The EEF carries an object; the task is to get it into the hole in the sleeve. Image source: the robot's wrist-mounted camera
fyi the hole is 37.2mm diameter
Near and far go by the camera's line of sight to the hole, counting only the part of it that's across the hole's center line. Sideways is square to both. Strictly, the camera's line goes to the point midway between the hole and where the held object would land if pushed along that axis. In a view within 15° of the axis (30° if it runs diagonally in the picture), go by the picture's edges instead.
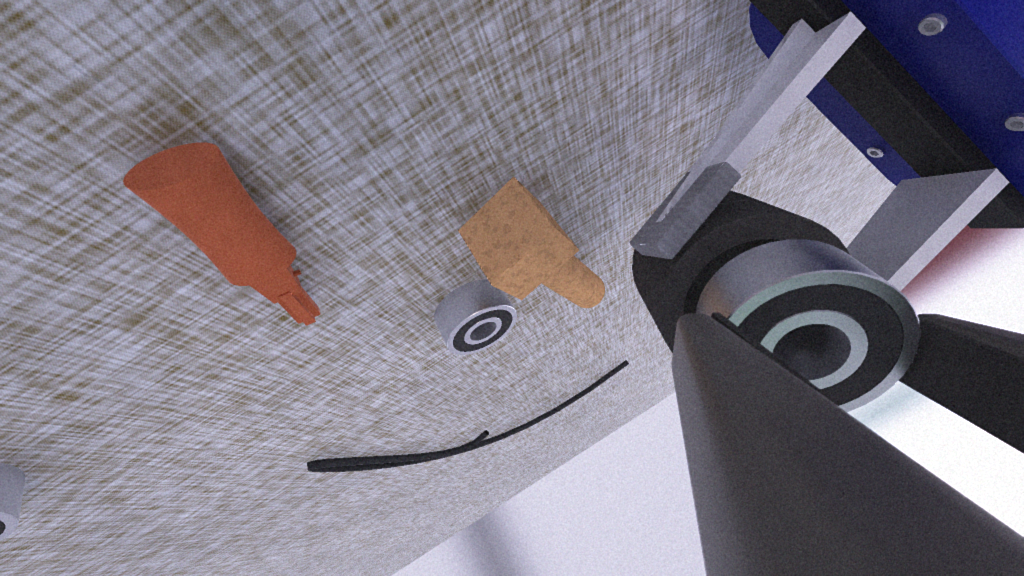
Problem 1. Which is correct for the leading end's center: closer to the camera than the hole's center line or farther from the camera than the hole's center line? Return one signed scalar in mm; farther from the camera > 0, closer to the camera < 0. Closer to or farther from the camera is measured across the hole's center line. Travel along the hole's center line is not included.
-3.3
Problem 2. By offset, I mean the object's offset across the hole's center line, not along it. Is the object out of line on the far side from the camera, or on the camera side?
On the camera side, 3.3 mm.
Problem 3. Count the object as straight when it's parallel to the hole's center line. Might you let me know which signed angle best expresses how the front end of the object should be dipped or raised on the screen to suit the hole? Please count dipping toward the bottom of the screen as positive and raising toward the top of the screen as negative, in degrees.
+7.3°
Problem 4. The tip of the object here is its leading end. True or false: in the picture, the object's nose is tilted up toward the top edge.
True
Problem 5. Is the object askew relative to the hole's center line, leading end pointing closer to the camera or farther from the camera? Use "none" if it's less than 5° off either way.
none
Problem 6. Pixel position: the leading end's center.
(778, 312)
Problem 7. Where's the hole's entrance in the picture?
(755, 305)
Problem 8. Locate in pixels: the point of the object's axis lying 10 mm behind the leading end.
(796, 335)
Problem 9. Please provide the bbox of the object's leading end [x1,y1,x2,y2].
[695, 239, 869, 374]
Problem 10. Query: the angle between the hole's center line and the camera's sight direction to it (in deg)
34.8
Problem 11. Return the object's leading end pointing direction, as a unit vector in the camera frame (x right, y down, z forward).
[0.17, -0.45, 0.88]
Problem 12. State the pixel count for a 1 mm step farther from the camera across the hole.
3.3
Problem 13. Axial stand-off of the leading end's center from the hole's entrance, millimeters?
12.4 mm
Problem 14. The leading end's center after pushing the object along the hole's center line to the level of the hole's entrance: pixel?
(754, 292)
